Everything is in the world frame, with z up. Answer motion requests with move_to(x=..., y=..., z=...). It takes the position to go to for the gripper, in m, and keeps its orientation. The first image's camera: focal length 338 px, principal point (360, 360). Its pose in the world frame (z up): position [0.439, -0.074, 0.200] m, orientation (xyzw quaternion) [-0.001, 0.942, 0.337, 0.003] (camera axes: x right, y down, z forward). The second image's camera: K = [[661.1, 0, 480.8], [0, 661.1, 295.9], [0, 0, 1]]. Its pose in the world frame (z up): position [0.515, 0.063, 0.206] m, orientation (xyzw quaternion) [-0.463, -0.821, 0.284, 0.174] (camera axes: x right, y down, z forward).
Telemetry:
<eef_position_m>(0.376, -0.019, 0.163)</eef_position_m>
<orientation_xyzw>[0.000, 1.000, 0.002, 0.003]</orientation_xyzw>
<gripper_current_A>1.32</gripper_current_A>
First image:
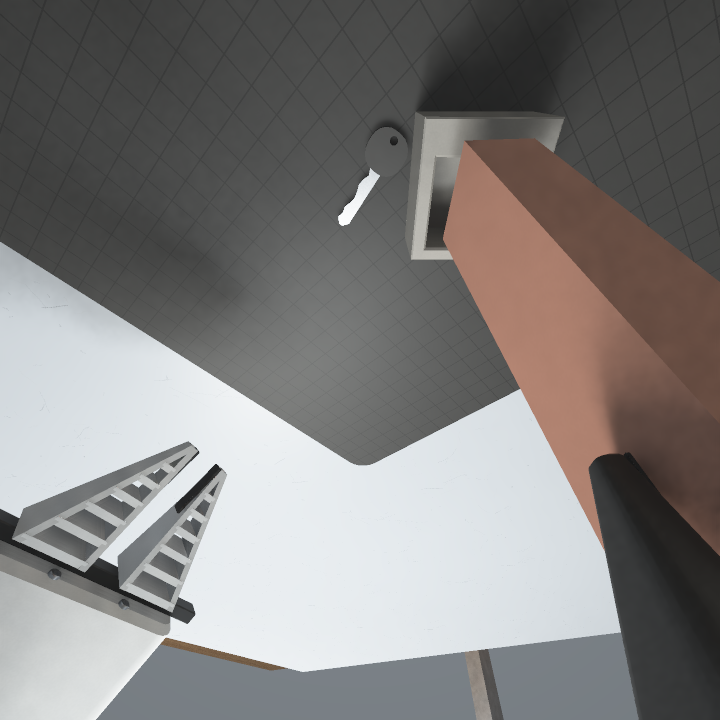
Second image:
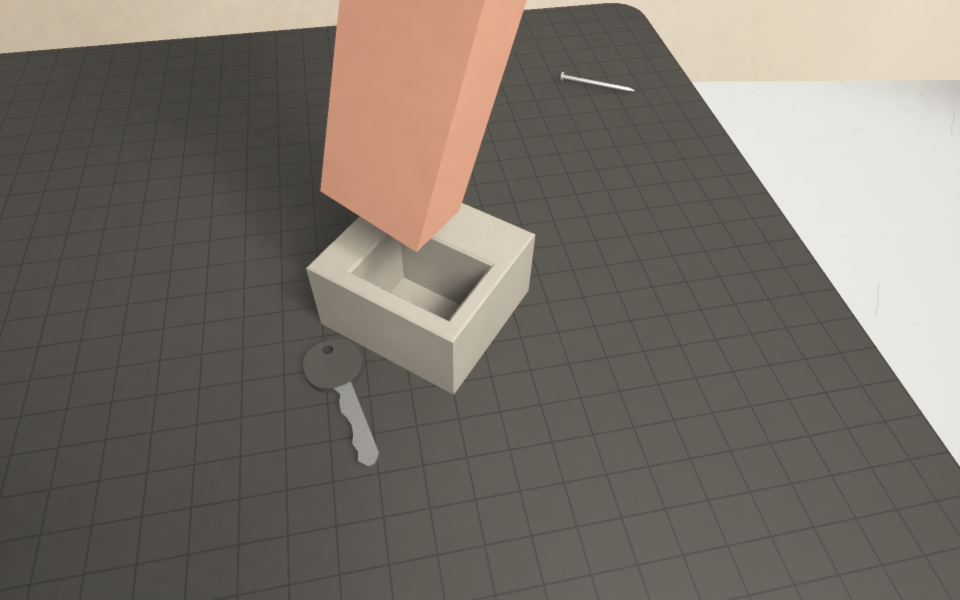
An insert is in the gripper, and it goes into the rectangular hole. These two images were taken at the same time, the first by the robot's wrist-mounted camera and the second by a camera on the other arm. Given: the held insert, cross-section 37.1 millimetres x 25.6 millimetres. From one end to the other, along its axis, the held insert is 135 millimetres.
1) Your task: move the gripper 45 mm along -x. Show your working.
Now at (0.376, -0.019, 0.163)
Move by (-0.045, 0.000, 0.000)
x: 0.376 - 0.045 = 0.331
y: -0.019 + 0.000 = -0.019
z: 0.163 + 0.000 = 0.163
Answer: move_to(x=0.331, y=-0.019, z=0.163)
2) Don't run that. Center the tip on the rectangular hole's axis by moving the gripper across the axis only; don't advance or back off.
move_to(x=0.377, y=-0.008, z=0.163)
